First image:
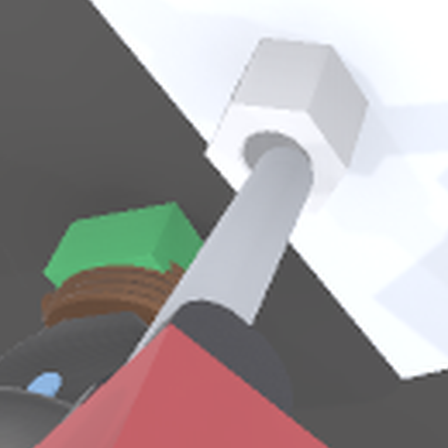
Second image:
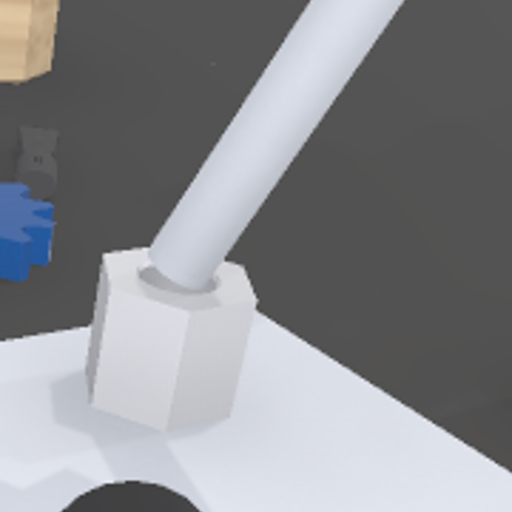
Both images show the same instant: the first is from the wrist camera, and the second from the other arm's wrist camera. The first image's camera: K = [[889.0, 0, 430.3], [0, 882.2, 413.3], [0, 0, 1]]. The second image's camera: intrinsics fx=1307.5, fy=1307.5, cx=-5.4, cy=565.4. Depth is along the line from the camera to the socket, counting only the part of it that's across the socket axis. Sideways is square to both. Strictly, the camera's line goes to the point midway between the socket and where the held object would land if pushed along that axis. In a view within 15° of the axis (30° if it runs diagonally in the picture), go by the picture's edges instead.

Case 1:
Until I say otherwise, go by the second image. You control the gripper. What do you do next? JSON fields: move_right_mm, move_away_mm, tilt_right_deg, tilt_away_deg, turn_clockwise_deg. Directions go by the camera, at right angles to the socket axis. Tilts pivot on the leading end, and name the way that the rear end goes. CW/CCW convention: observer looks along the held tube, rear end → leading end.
{"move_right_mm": 0.4, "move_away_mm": 1.4, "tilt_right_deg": -22, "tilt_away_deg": 1, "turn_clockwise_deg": 0}
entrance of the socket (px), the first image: (276, 162)
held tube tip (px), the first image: (284, 175)
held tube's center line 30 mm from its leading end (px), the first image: (228, 279)
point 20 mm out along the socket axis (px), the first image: (229, 283)
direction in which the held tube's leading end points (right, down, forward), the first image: [0.03, -0.54, 0.84]
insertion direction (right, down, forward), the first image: [0.14, -0.80, 0.58]
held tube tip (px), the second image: (176, 268)
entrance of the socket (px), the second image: (178, 276)
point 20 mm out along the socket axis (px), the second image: (217, 74)
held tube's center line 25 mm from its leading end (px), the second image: (327, 43)
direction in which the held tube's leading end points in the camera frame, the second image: [-0.46, 0.67, 0.59]
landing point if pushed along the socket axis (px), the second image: (173, 281)
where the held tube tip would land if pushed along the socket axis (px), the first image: (287, 168)

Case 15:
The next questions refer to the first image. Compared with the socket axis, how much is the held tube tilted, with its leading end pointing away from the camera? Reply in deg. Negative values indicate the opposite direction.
22
